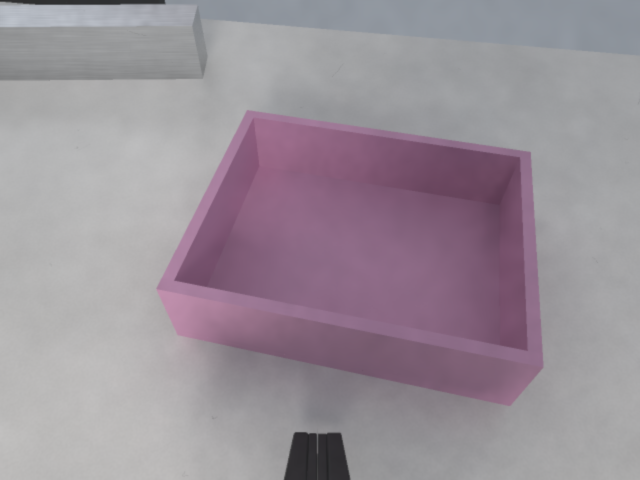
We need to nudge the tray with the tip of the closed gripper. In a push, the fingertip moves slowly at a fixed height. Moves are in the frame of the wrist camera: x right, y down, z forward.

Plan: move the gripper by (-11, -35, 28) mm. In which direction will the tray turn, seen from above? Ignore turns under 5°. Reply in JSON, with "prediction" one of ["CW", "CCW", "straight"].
{"prediction": "CW"}

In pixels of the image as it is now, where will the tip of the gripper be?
(285, 308)

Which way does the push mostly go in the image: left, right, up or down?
up
